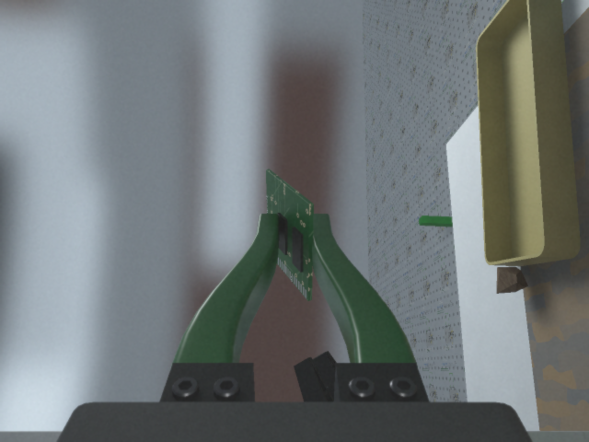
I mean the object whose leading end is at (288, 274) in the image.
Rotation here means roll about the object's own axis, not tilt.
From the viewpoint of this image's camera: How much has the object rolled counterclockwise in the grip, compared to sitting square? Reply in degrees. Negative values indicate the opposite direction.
+24
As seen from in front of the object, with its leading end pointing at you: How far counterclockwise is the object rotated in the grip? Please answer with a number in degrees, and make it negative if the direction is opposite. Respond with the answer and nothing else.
-24
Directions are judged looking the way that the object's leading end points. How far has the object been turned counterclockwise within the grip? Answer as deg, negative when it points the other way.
+24
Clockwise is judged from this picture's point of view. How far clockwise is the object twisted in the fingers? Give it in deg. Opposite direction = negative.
-24
